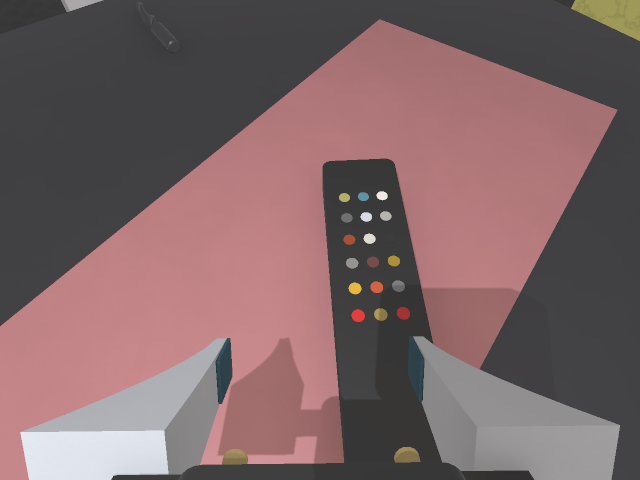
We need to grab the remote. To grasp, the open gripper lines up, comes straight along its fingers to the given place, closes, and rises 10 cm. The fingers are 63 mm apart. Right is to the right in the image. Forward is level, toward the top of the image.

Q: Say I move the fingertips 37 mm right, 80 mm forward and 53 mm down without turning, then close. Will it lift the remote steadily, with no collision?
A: No

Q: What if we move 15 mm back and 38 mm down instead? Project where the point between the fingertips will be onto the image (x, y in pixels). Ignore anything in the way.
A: (320, 419)

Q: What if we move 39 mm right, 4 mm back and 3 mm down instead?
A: (429, 369)
